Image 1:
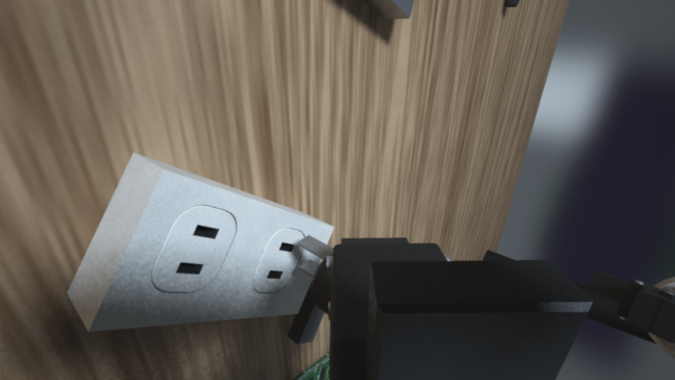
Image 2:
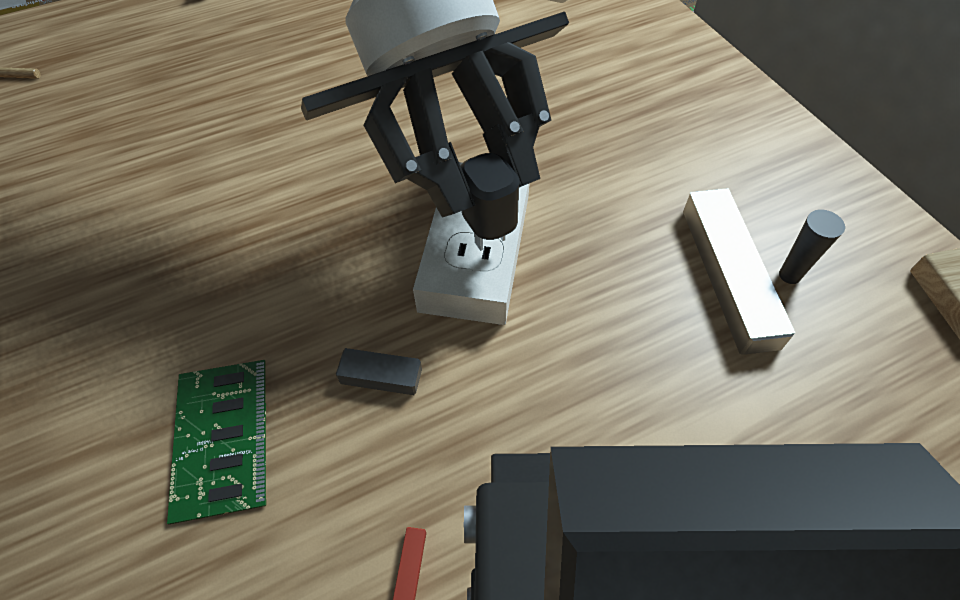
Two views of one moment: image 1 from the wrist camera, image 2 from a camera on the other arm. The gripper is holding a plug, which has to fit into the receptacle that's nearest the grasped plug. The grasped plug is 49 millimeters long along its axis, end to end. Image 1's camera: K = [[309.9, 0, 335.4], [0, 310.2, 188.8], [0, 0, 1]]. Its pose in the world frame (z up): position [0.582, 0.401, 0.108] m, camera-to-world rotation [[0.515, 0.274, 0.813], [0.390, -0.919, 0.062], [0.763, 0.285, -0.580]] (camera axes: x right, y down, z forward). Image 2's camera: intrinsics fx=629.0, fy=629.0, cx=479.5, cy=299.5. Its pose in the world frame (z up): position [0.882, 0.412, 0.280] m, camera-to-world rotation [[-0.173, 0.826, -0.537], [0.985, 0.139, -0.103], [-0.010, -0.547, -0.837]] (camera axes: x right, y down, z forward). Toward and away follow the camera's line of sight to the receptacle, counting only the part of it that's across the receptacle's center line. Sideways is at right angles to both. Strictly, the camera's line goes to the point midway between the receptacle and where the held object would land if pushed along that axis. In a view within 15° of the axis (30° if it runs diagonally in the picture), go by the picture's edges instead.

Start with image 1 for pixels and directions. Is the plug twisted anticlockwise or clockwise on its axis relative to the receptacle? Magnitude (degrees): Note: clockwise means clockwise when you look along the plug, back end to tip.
Anticlockwise, 38.1°
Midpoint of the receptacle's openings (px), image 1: [281, 261]
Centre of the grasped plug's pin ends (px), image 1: [303, 251]
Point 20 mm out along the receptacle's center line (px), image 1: [314, 282]
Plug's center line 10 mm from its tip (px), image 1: [320, 262]
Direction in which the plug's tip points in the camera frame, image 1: [-0.76, -0.30, 0.58]
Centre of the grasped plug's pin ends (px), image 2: [489, 241]
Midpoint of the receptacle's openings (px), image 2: [474, 251]
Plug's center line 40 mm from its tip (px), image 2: [489, 186]
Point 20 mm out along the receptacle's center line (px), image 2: [473, 226]
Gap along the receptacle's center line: 9 mm
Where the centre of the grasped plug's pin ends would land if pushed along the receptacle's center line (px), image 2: [489, 253]
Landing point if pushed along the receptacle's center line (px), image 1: [288, 243]
